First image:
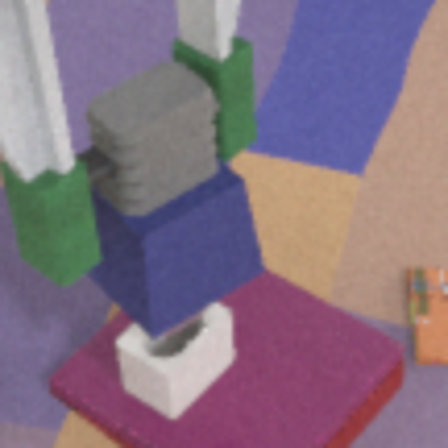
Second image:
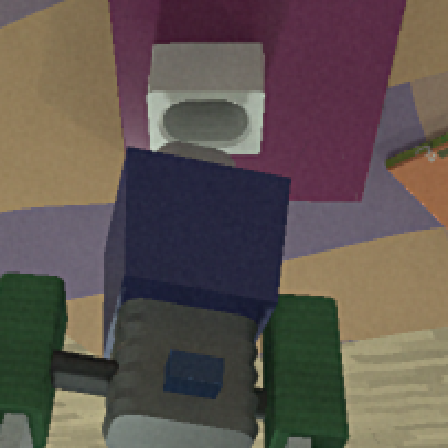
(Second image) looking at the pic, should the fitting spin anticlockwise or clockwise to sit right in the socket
anticlockwise
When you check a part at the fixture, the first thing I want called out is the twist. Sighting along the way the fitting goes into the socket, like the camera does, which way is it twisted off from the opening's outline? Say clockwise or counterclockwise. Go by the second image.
clockwise
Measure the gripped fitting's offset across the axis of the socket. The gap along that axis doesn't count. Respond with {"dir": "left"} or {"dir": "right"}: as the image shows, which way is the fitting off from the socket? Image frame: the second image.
{"dir": "left"}
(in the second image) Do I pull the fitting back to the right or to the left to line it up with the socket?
right
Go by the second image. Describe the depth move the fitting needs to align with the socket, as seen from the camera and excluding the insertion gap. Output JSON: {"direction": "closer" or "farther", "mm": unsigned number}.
{"direction": "closer", "mm": 2.7}
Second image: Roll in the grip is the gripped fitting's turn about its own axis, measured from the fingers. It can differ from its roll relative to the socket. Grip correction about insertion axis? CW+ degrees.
-9°
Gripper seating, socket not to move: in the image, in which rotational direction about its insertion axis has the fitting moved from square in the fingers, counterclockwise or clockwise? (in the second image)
Clockwise
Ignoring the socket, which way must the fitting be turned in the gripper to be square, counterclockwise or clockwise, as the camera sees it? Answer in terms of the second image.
It must be turned counterclockwise in the gripper.
